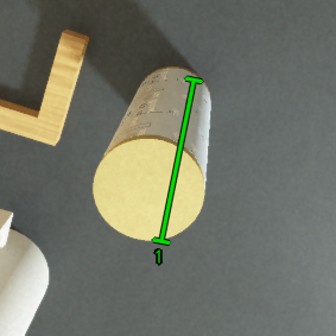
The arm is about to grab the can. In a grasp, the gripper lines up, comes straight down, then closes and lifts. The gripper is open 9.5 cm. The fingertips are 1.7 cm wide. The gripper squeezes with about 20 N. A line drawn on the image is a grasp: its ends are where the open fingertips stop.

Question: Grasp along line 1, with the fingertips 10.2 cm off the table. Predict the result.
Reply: It's held firmly, and lifts cleanly.
